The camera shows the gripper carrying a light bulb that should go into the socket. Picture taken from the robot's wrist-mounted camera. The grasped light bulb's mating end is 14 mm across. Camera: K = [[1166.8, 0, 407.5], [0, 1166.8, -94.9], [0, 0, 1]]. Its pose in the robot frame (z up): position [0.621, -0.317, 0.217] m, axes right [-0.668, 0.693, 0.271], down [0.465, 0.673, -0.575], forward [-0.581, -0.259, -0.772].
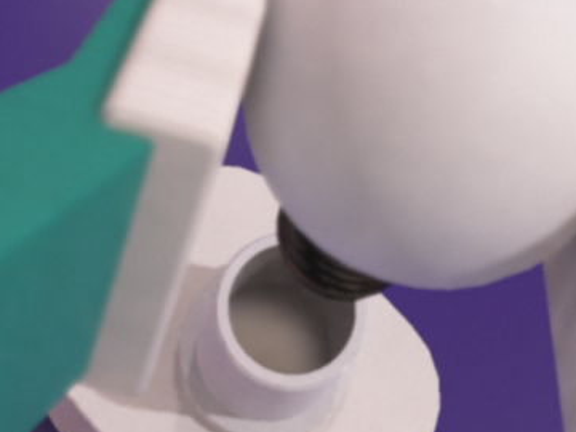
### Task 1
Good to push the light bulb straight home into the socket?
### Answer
Not yet. Move the light bulb 1 mm toward the top of the picture. Then guide it straight in.
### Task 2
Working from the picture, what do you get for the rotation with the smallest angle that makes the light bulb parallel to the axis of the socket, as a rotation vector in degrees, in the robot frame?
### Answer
[0, 0, 0]
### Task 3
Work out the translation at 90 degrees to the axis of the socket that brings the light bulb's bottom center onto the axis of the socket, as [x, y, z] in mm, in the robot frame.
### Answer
[-0.6, -0.4, 0.0]
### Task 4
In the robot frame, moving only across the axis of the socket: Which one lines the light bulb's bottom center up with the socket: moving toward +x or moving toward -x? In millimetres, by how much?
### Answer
-x, 1 mm
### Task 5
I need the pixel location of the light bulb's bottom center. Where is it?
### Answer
(343, 231)
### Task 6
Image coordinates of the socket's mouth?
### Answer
(292, 307)
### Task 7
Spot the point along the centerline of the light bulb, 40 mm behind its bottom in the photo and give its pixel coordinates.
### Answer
(475, 27)
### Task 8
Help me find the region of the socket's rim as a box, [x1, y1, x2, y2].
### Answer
[228, 243, 355, 374]
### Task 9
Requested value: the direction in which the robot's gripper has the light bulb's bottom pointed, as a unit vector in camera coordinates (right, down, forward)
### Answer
[-0.27, 0.57, 0.77]
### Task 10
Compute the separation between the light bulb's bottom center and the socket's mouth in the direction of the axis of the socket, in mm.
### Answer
26 mm
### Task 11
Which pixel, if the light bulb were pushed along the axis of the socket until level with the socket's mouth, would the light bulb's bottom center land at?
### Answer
(291, 313)
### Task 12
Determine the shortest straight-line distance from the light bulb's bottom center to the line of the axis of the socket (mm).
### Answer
1 mm
